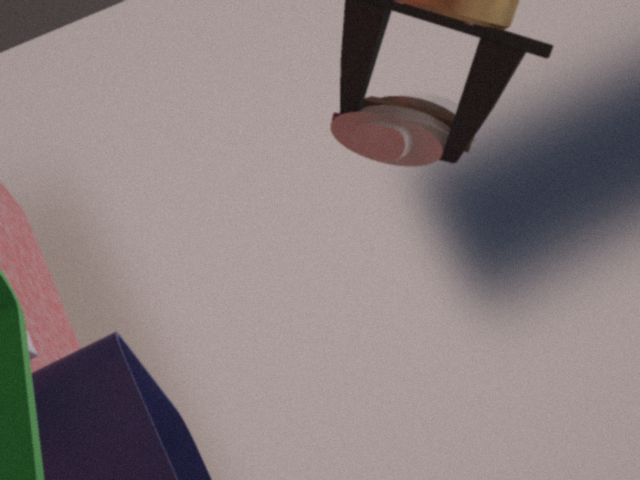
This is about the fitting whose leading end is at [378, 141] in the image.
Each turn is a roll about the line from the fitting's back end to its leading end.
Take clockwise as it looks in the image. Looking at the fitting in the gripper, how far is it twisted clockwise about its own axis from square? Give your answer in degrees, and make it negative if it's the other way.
-5

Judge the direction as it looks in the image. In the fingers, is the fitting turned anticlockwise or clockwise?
Anticlockwise

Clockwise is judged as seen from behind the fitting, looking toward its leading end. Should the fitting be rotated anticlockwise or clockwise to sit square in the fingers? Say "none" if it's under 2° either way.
Anticlockwise

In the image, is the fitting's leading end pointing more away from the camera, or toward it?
Toward
